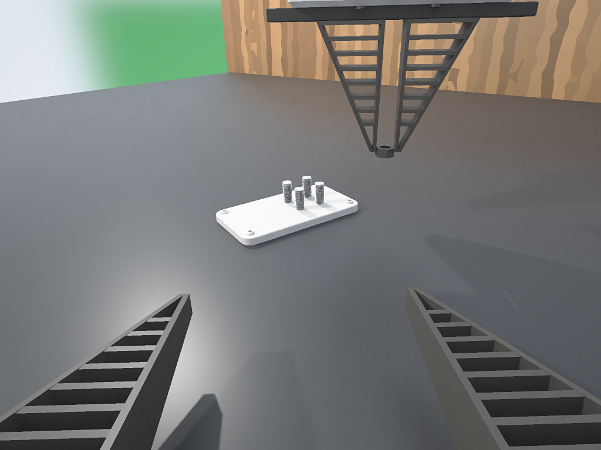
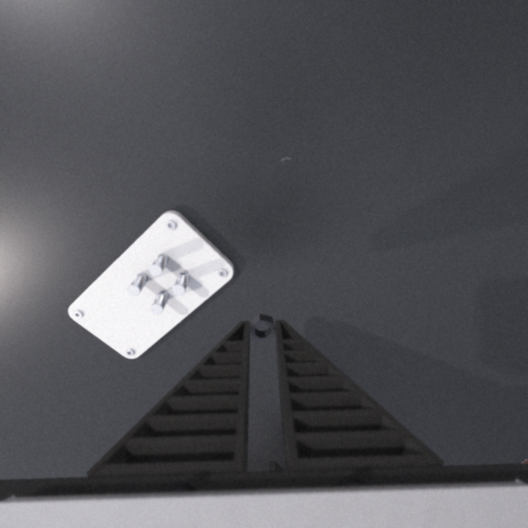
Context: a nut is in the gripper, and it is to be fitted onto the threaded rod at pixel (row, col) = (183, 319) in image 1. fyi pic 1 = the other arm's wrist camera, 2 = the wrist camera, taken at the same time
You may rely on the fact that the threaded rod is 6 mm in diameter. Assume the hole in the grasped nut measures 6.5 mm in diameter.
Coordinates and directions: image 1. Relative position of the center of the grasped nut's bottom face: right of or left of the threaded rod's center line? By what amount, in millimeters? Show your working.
Leading end at (384, 155), threaded rod at (319, 183)
Gap along the axis ≈ 19.8 mm
Pushed straight on, it lands at (381, 188)
Its miss has a component of 62.5 px right
Scale that way ≈ 1.66 px/mm
Offset = 62.5 / 1.66 = 37.7 mm
Answer: Right, 37.7 mm
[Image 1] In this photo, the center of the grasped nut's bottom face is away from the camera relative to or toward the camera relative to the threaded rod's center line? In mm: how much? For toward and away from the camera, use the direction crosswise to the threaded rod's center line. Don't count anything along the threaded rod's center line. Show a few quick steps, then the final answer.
Image 1: leading end at (384, 155), threaded rod at (319, 183)
Image 2: leading end at (262, 324), threaded rod at (178, 290)
Let g be the gap along the axis, d the offset away from image 1's camera, and s the offset to the right in image 1
s ≈ 37.6 mm
In image 1 it looks 15.4 mm out along the axis: 0.93 g + 0.36 d - 0.03 s = 15.4
In image 2 it looks 0.6 mm out along the axis: 0.53 g - 0.76 d - 0.38 s = 0.6
Solving: g = 20.0 mm, d = -5.7 mm
Answer: Toward, 5.7 mm
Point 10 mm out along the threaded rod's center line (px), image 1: (319, 167)
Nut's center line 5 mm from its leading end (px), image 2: (262, 331)
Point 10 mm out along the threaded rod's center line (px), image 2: (173, 302)
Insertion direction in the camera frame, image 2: [-0.02, -0.42, 0.91]
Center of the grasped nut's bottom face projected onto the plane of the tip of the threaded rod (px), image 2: (261, 299)
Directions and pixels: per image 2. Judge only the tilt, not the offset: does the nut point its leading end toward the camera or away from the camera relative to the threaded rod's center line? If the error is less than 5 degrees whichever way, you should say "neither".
neither
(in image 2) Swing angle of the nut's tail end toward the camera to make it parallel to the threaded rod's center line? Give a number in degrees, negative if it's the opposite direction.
-2
